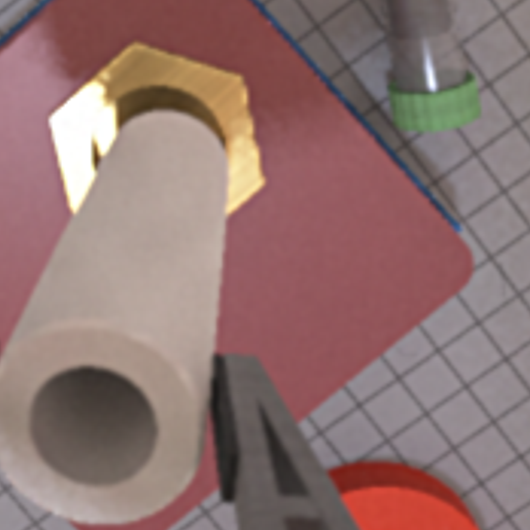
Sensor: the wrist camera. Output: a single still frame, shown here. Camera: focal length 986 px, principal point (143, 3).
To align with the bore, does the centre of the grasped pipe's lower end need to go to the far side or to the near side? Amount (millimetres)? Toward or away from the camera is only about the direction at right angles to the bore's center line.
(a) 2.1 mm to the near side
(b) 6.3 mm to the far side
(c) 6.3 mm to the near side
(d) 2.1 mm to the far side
a

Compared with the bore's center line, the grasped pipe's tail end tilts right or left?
left

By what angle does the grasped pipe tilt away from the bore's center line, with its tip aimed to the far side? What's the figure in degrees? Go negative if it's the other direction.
-0.2

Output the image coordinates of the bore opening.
(157, 152)

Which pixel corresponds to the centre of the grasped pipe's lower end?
(165, 173)

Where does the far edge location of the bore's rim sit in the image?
(162, 217)

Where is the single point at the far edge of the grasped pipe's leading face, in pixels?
(169, 233)

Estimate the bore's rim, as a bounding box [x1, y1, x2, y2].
[89, 85, 225, 217]

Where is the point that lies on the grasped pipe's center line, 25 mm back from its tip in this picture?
(151, 222)

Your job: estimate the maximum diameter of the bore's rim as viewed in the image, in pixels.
137 px

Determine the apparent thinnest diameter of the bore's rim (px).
131 px

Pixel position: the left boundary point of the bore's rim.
(89, 156)

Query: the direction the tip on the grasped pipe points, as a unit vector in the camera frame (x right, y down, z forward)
[0.12, -0.16, 0.98]

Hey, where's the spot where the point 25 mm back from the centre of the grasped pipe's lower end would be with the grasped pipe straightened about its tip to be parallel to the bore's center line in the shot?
(169, 221)

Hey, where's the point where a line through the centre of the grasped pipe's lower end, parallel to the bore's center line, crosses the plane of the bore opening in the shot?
(164, 162)
